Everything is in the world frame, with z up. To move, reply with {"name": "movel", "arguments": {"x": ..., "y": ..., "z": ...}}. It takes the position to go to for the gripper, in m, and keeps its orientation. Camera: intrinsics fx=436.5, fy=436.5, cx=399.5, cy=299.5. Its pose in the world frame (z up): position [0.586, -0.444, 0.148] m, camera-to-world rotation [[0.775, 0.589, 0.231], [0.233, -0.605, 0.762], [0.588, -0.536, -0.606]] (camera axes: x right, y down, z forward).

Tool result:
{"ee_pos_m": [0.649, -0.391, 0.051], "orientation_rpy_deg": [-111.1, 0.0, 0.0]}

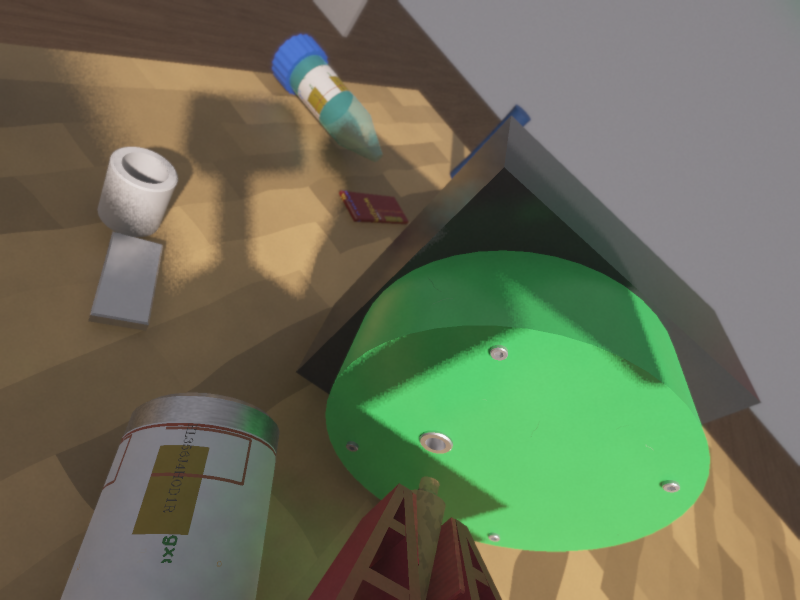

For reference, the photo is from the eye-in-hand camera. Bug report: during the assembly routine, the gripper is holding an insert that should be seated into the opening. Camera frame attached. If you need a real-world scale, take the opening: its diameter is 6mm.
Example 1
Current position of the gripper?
[0.649, -0.391, 0.051]

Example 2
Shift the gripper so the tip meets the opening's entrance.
{"name": "movel", "arguments": {"x": 0.648, "y": -0.380, "z": 0.052}}

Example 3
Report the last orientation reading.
[-111.1, 0.0, 0.0]
